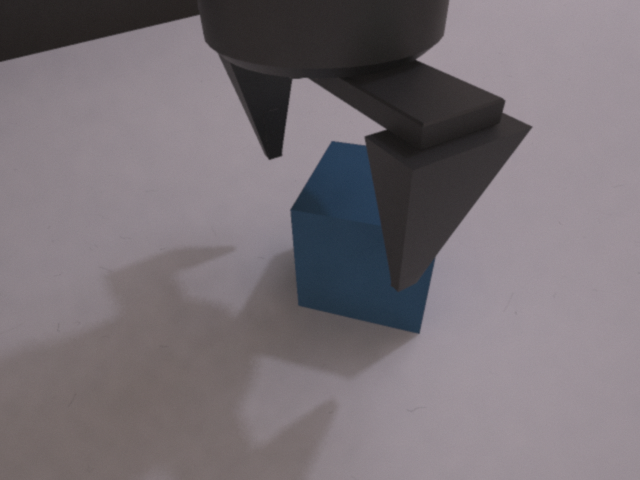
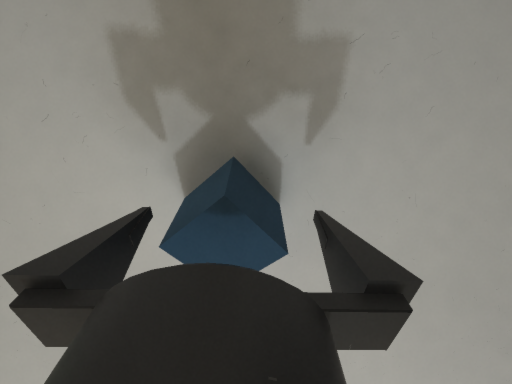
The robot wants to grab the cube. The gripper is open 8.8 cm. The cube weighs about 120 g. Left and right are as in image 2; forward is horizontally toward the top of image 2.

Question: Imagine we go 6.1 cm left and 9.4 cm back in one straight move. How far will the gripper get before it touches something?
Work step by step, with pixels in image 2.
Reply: Path of the gripper's tip: (233, 213) to (159, 314)
Height above the table: 4.3 cm to 4.3 cm
After 2.5 cm, a finger hits the cube at (288, 253).
Answer: About 2.5 cm
